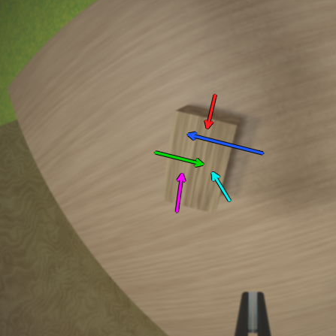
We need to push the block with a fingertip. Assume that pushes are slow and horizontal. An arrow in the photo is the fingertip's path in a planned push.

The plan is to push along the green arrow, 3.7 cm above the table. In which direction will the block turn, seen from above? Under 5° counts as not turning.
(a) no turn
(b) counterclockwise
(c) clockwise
a
